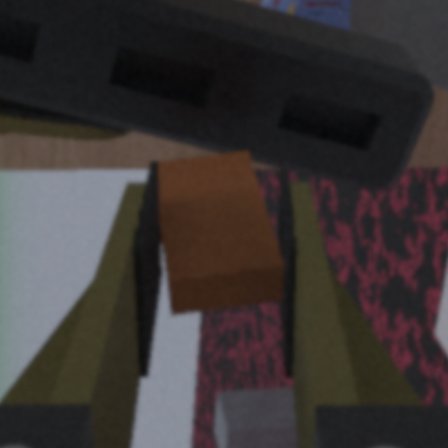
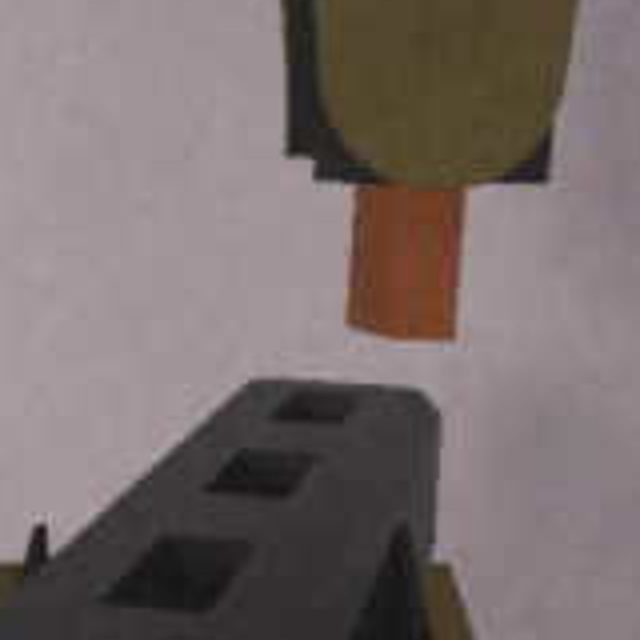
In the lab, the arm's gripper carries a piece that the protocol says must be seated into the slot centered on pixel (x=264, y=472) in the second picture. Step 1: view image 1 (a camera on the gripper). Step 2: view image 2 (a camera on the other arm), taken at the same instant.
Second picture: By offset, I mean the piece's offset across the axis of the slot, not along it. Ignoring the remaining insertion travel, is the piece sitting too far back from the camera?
Yes.
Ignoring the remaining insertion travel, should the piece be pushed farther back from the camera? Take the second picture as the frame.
No.
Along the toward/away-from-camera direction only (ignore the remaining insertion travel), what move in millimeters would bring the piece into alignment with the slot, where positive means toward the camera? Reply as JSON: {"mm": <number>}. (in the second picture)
{"mm": 7.7}
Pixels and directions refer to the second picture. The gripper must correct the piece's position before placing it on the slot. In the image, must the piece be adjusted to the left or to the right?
To the left
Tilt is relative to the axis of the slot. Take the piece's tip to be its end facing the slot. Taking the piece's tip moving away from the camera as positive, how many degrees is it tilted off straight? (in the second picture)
-6°
